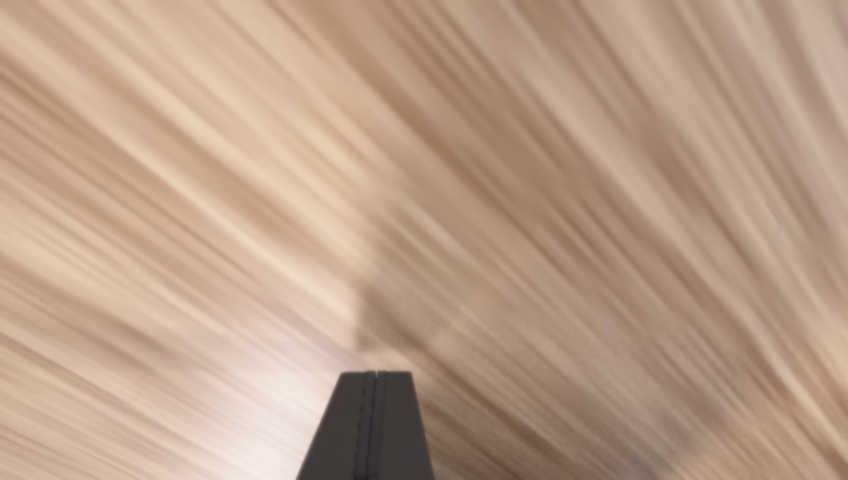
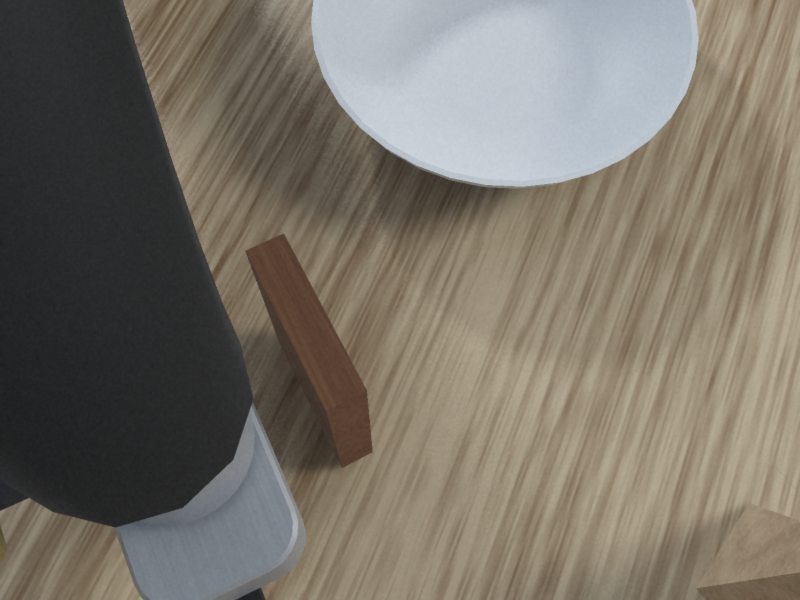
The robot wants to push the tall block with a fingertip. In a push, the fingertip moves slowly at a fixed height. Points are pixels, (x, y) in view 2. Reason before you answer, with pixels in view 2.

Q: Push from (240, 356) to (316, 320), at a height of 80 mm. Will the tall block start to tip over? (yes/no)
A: Center of mass: (315, 362)
The push is 80 mm up, and the edge of the base is 8 mm past the center of mass.
Tipping takes table friction over about 0.1, and most tables have more.
Answer: yes
